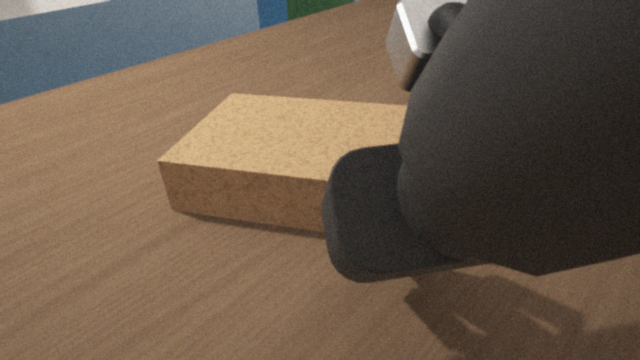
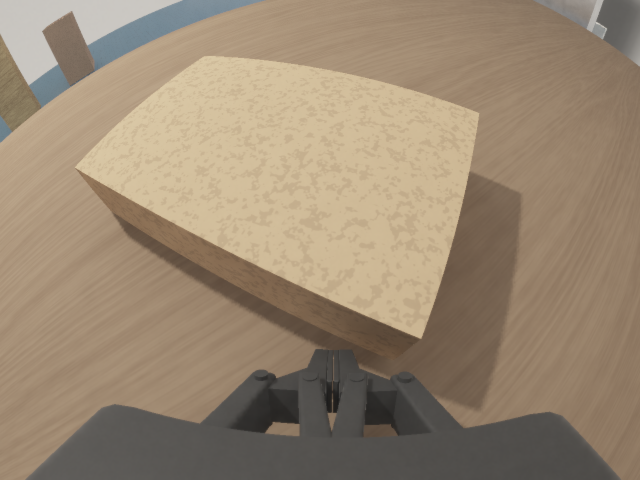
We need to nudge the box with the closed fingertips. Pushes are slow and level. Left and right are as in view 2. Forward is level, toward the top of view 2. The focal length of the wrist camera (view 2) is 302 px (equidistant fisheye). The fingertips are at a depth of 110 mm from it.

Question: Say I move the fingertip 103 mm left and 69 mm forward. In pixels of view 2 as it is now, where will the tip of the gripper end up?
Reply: (143, 224)

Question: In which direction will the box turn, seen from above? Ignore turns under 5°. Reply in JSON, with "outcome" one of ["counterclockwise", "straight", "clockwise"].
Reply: {"outcome": "straight"}

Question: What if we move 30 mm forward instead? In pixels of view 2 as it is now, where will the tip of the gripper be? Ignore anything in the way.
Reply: (331, 293)

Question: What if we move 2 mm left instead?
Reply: (327, 365)

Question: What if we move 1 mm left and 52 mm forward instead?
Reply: (328, 248)

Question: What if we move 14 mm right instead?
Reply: (368, 363)

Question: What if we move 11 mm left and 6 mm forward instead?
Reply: (306, 349)
